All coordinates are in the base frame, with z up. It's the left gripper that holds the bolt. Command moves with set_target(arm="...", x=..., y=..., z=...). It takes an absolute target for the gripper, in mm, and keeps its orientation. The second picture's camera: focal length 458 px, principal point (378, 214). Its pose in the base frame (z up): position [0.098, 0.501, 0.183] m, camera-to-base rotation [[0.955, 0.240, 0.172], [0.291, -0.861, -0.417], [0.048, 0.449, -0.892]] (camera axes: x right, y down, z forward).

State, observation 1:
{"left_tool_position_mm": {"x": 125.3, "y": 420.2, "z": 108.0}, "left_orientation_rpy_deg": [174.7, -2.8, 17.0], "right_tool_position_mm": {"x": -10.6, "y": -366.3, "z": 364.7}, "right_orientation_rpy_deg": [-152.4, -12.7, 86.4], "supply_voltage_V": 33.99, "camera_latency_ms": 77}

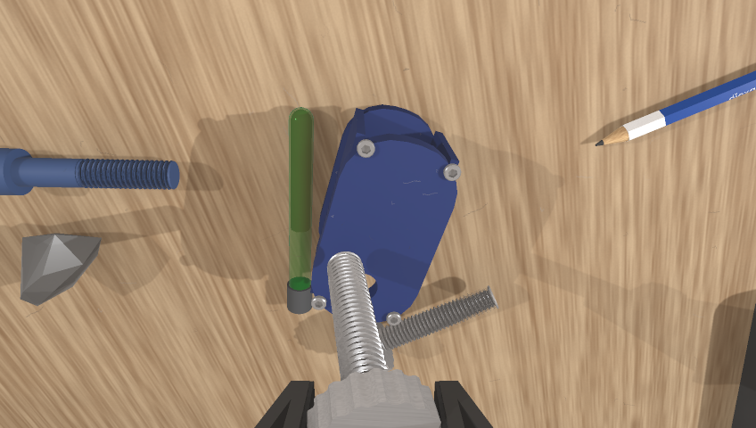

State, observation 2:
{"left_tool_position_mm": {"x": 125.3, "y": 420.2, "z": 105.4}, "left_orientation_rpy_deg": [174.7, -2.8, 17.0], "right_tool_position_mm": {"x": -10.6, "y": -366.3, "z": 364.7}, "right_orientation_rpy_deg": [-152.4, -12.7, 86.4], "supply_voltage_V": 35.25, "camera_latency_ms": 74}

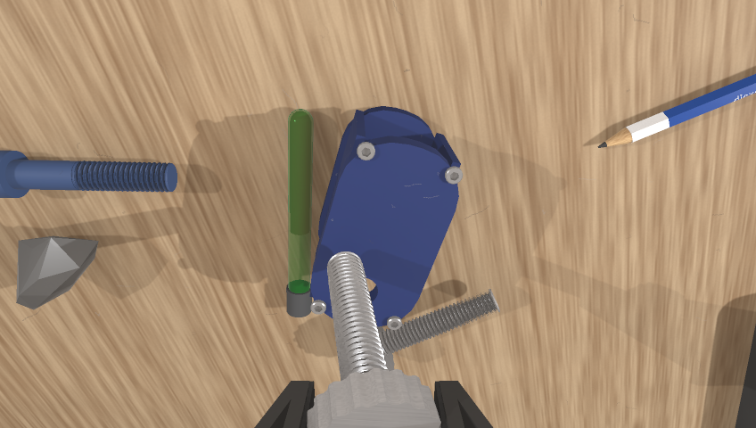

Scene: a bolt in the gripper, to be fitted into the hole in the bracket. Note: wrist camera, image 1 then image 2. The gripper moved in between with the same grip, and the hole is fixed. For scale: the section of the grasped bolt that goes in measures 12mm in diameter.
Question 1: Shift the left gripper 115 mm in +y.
set_target(arm="left", x=125.3, y=535.2, z=105.4)

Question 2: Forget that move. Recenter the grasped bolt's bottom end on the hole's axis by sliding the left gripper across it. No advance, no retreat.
set_target(arm="left", x=135.1, y=406.1, z=105.4)

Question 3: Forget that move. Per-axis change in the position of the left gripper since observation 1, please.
{"x": 0.0, "y": 0.0, "z": -2.6}

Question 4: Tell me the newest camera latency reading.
74 ms
